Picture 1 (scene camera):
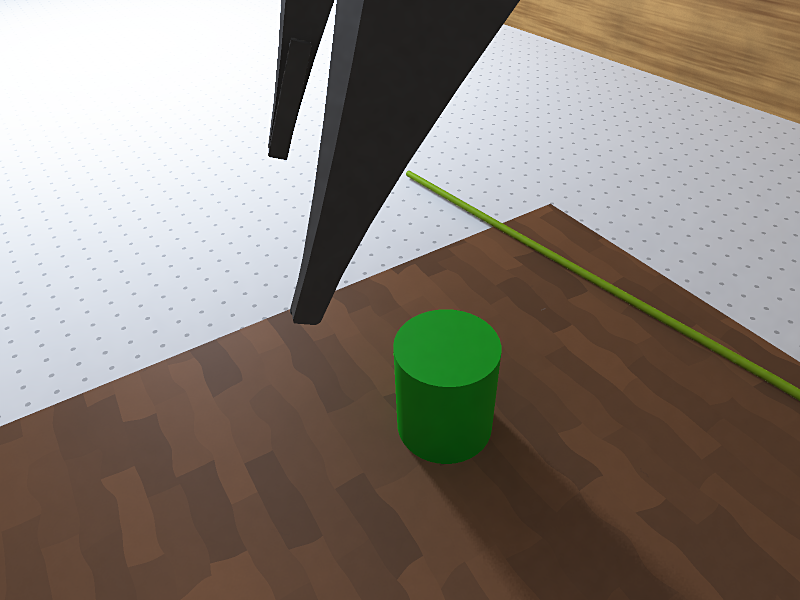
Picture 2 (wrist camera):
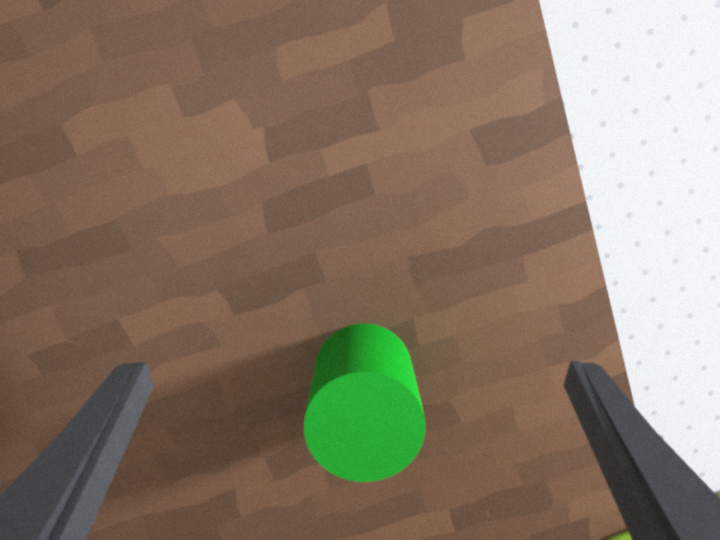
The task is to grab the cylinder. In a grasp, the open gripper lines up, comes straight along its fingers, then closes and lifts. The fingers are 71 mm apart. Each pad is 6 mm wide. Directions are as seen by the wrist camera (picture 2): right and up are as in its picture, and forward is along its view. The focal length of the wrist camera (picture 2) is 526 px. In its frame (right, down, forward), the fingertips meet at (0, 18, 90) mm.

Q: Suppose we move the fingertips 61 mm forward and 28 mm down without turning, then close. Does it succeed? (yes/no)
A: no

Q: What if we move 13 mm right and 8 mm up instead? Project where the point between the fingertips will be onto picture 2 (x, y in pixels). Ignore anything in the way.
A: (432, 325)

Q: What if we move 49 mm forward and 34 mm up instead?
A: (359, 208)

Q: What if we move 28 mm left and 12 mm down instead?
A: (195, 442)

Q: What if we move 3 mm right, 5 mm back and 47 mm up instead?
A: (377, 90)
